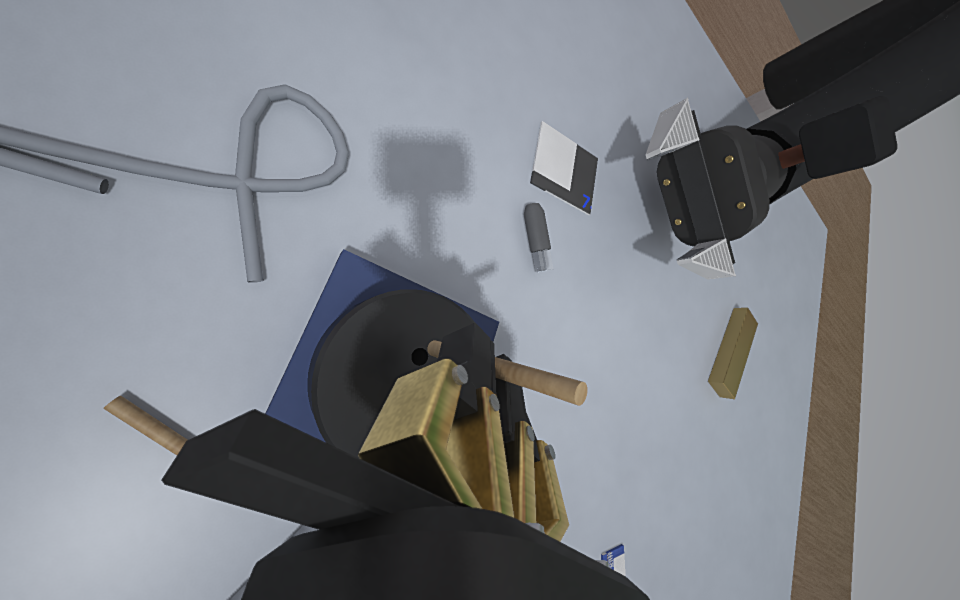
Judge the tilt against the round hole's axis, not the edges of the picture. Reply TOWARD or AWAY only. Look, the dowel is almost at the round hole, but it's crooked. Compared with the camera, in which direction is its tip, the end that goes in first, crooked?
TOWARD
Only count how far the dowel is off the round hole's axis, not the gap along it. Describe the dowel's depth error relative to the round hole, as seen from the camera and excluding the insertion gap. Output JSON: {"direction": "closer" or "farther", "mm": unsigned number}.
{"direction": "closer", "mm": 4.7}
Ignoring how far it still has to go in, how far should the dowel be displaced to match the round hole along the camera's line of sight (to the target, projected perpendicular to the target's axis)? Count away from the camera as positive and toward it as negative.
+4.7 mm
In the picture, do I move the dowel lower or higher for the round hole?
Move it lower in the picture.
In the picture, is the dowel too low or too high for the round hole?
It's too high in the picture.
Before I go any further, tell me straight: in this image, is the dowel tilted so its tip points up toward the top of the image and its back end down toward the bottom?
Yes
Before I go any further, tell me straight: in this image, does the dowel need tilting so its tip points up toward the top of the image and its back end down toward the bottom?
No
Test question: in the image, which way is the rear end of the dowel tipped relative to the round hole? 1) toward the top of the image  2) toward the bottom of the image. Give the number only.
2
